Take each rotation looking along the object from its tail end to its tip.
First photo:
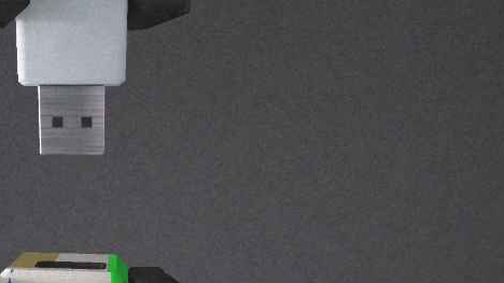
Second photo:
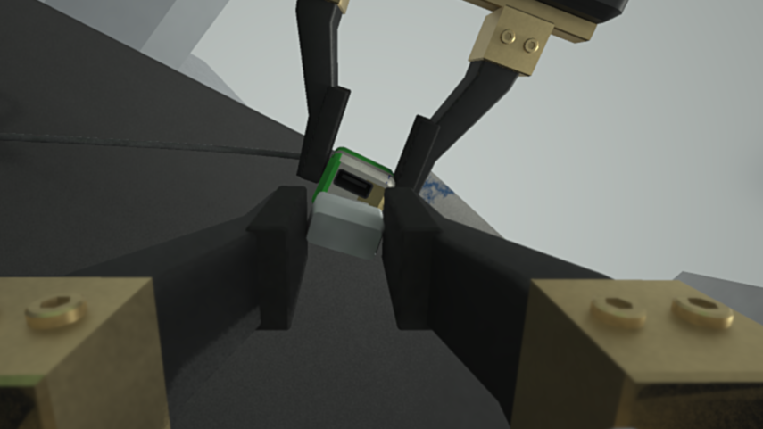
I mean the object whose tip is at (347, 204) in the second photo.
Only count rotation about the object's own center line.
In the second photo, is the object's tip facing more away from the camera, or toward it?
away

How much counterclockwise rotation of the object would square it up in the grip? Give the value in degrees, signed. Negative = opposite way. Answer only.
16
